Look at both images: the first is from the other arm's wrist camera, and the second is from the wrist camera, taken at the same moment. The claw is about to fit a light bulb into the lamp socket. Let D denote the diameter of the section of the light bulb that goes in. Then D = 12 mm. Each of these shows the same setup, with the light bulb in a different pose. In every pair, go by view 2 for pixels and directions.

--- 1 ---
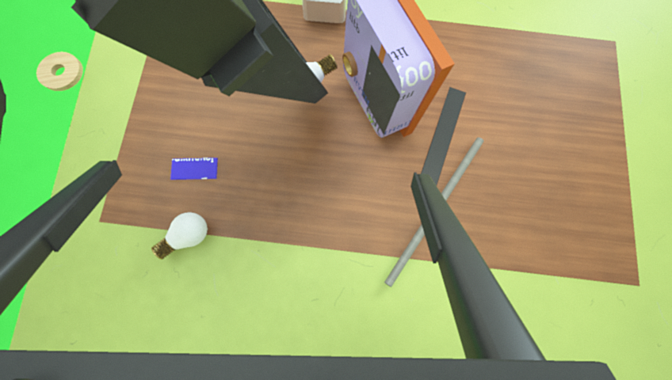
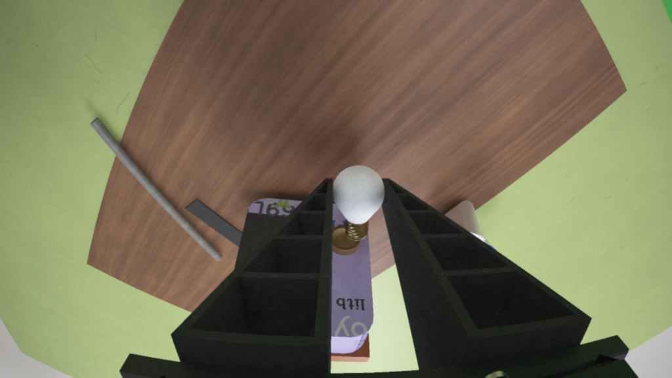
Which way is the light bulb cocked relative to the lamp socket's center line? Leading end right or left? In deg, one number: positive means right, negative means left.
8
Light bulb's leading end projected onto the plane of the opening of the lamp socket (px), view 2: (353, 244)
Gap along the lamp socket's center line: 9 mm

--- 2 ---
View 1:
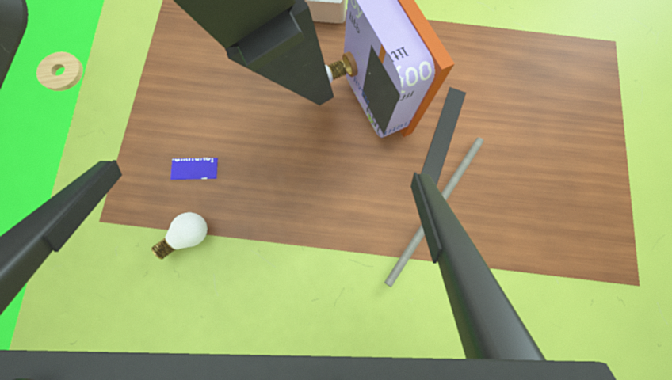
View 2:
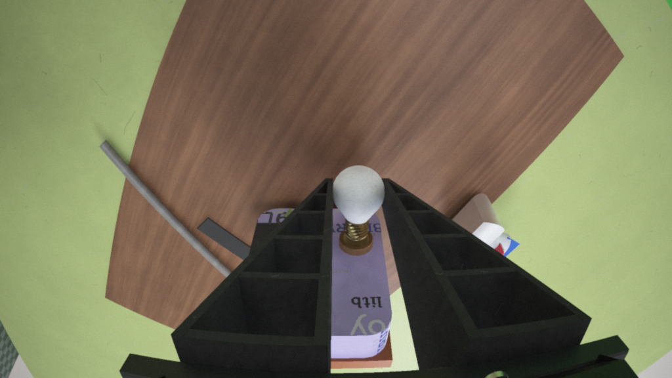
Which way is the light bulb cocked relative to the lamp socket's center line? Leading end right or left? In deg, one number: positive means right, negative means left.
0
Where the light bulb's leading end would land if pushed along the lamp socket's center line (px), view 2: (356, 237)
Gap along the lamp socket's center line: 3 mm
